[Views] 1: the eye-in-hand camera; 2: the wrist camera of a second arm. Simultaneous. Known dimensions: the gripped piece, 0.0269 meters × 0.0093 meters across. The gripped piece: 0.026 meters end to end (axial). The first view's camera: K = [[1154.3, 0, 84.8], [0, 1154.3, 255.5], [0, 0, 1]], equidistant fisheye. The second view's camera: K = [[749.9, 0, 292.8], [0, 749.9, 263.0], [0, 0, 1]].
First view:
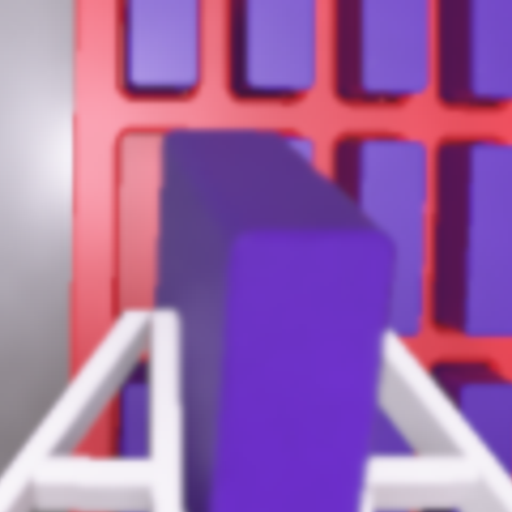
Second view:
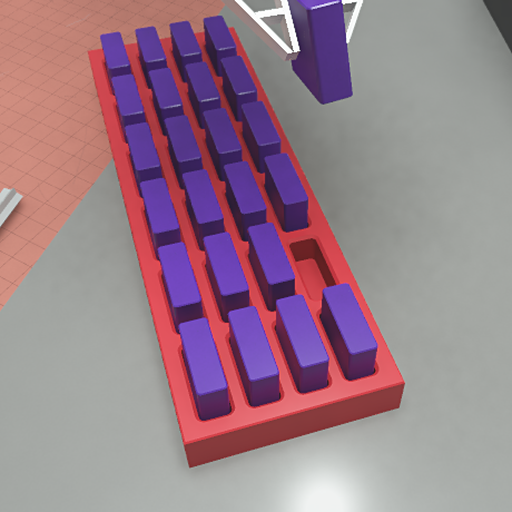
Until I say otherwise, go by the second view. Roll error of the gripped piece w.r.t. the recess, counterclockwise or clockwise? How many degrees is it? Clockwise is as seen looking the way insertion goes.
0 degrees

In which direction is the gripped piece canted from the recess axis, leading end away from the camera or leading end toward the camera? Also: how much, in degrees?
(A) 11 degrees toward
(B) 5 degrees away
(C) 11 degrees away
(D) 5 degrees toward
A

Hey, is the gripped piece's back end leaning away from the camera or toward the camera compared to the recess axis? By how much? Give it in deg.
Away, 11 degrees

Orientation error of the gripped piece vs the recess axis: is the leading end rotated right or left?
Right

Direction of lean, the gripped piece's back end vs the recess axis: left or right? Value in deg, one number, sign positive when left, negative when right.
+10
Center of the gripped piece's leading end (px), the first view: (213, 299)
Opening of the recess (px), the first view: (156, 230)
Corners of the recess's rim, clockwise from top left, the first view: (121, 132), (193, 133), (189, 326), (118, 326)
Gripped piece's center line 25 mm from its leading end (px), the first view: (293, 454)
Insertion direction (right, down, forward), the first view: [0.01, -0.09, 1.00]
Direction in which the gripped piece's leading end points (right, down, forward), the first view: [-0.08, -0.32, 0.94]
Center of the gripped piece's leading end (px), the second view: (321, 82)
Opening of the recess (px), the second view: (313, 266)
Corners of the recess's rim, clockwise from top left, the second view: (287, 241), (315, 235), (341, 292), (312, 299)
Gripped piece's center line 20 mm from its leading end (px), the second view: (311, 11)
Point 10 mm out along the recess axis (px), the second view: (314, 247)
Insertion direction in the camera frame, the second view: [-0.01, 0.65, 0.76]
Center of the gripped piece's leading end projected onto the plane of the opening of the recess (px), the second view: (312, 265)
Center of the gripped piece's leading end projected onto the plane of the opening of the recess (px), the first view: (157, 232)

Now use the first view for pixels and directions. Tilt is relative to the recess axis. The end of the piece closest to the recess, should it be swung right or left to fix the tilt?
It should be swung right.

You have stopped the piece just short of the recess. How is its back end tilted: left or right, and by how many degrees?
Right, 5°
